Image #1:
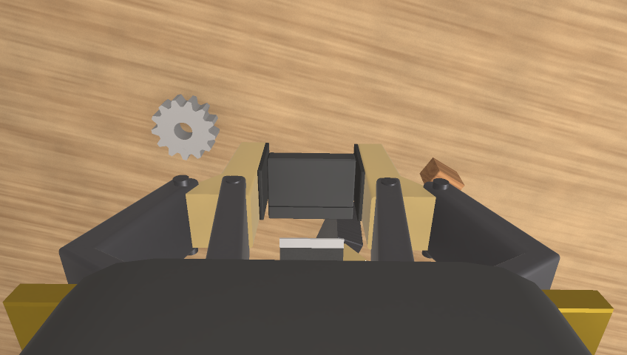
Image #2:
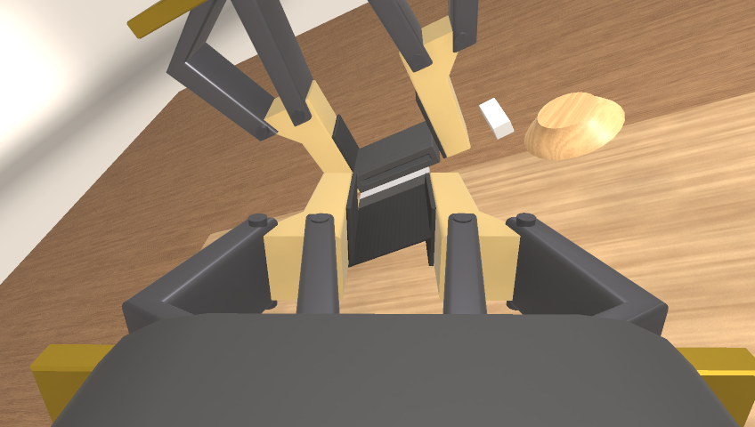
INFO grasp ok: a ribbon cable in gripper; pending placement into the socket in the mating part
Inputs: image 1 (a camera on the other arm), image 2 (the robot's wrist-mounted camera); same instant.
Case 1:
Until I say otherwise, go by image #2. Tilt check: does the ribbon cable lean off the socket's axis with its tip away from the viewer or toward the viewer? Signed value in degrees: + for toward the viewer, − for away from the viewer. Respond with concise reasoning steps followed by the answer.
Tip at (394, 181)
30 mm back along its center line: (390, 232)
If it were straight, that would be at (390, 232)
The difference has a component of 0.1 px toward the viewer
At about 2.84 px/mm, that's 0.1 / 2.84 = 0.0 mm
Its tail end leans asin(0.0 / 30) = 0° that way
Answer: 0
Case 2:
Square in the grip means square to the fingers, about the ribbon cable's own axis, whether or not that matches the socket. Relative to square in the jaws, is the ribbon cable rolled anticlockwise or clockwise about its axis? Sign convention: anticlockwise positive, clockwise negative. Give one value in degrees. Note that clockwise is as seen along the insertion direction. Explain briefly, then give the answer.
Across its tip, its midline runs from (362, 193) to (428, 167)
Square in the fingers, that would run from (358, 180) to (431, 181)
So it's rolled about 25° anticlockwise
Answer: 25
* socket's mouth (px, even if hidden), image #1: (310, 214)
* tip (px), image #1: (311, 238)
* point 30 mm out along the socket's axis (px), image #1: (309, 280)
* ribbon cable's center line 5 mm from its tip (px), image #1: (311, 249)
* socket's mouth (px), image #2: (395, 170)
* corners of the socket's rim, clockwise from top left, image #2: (361, 181), (428, 154), (430, 158), (363, 185)
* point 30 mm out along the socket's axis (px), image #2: (391, 217)
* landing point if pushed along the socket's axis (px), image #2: (395, 167)
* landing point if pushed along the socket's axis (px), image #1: (312, 216)
